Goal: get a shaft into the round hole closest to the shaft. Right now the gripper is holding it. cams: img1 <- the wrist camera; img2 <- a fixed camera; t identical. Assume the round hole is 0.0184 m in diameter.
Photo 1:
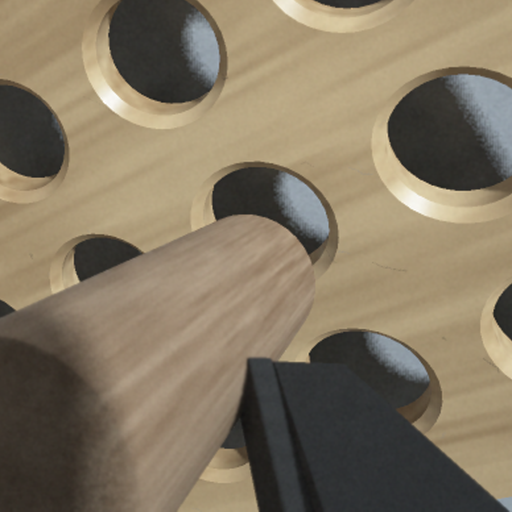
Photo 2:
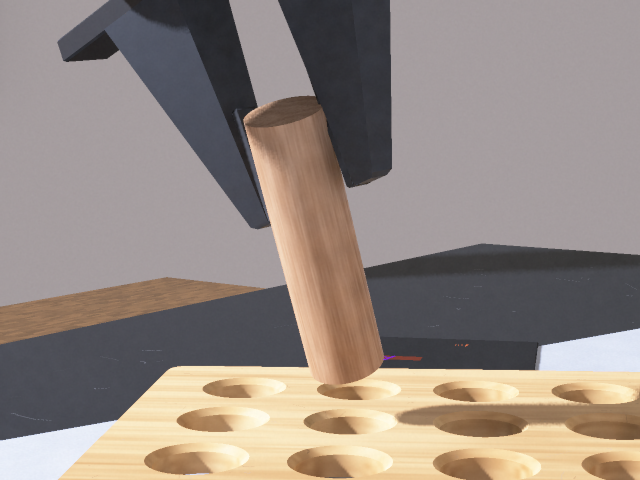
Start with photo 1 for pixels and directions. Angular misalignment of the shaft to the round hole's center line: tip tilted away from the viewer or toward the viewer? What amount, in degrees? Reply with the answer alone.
20 degrees away
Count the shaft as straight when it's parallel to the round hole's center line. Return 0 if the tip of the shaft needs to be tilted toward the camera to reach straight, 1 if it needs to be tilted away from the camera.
0
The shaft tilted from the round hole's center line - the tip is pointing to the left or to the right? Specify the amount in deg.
8 degrees right
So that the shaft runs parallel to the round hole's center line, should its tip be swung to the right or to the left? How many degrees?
8 degrees left
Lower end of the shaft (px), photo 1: (247, 280)
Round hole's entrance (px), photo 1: (262, 229)
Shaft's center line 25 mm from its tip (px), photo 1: (190, 328)
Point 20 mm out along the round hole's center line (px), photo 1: (227, 309)
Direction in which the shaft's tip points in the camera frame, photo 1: [0.37, 0.01, 0.93]
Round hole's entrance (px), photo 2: (350, 421)
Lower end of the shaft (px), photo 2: (346, 363)
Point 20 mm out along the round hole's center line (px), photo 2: (349, 334)
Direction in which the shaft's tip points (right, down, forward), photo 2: [0.22, 0.88, 0.41]
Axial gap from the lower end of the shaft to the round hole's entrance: 13.3 mm
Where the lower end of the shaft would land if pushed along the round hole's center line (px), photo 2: (347, 420)
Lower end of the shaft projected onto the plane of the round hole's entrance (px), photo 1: (268, 230)
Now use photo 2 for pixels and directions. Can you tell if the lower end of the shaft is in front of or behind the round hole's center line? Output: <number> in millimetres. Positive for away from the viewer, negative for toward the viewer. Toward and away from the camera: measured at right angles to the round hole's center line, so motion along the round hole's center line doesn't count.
0.6
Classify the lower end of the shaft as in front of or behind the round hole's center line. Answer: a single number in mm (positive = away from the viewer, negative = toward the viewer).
0.6
